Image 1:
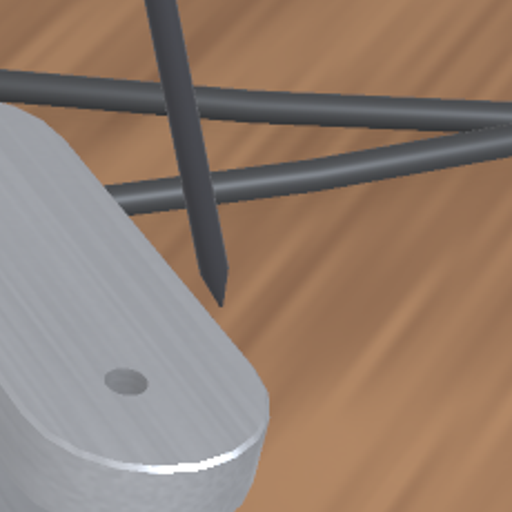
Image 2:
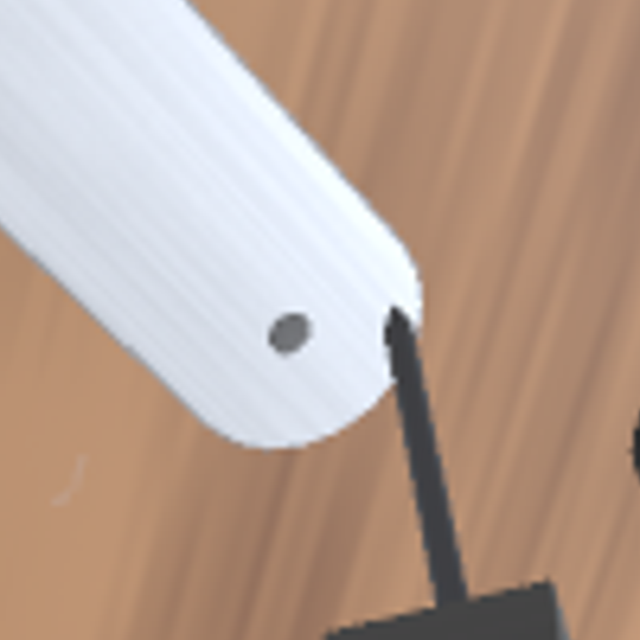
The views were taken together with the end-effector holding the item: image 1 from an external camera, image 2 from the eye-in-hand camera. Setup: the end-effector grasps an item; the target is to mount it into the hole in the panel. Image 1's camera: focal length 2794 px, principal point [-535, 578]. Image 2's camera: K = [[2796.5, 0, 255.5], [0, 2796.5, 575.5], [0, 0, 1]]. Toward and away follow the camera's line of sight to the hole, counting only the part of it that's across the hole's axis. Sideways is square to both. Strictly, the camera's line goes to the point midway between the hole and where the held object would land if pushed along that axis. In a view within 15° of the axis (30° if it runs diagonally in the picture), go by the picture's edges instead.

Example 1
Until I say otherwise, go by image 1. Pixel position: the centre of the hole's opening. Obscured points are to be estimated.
[126, 381]
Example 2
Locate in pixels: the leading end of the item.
[221, 305]
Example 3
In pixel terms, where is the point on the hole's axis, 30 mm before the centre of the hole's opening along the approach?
[192, 68]
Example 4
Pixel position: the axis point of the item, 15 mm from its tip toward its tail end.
[189, 149]
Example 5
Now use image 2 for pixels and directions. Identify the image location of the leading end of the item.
[394, 306]
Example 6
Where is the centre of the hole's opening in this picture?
[289, 333]
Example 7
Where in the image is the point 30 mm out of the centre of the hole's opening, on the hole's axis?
[461, 529]
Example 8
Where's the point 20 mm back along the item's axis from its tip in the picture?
[422, 448]
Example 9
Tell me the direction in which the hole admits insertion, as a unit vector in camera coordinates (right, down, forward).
[-0.39, -0.52, 0.76]
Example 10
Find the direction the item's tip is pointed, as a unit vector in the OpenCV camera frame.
[-0.06, -0.58, 0.81]
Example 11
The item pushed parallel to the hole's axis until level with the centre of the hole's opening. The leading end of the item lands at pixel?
[359, 269]
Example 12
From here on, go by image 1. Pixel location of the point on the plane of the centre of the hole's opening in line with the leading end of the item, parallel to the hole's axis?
[206, 366]
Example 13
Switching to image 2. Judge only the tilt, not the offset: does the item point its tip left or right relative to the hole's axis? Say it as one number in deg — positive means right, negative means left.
16
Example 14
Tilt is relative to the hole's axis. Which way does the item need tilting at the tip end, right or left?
Left
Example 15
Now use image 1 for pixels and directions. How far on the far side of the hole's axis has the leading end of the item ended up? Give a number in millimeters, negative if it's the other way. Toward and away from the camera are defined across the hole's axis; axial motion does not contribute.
4
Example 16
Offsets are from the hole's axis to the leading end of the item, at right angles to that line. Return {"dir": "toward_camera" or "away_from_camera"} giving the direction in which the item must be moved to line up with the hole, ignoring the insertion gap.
{"dir": "toward_camera"}
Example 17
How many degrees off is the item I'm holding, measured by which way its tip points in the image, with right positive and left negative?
20°
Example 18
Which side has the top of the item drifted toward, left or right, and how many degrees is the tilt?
Left, 20°
